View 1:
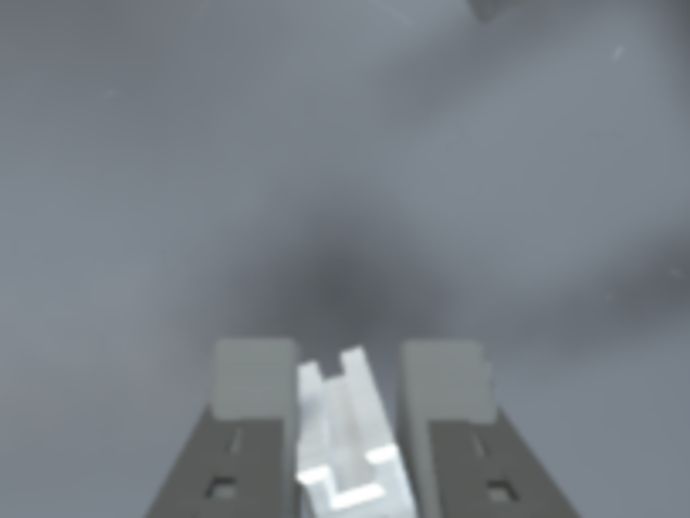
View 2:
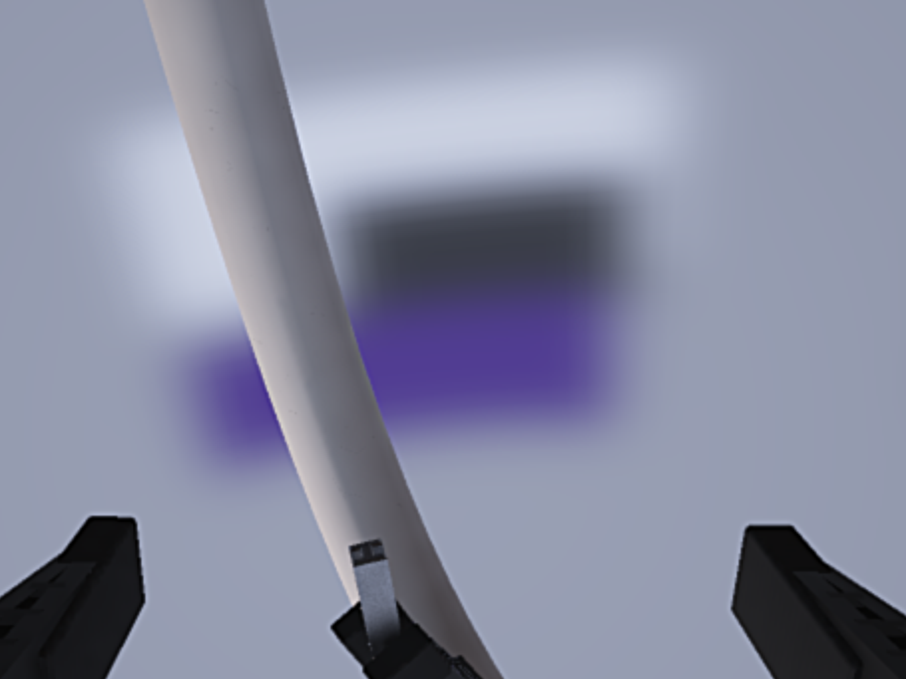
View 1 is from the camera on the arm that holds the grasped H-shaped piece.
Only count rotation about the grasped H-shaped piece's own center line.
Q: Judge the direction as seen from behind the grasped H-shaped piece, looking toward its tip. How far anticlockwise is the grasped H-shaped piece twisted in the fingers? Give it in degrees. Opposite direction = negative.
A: 18
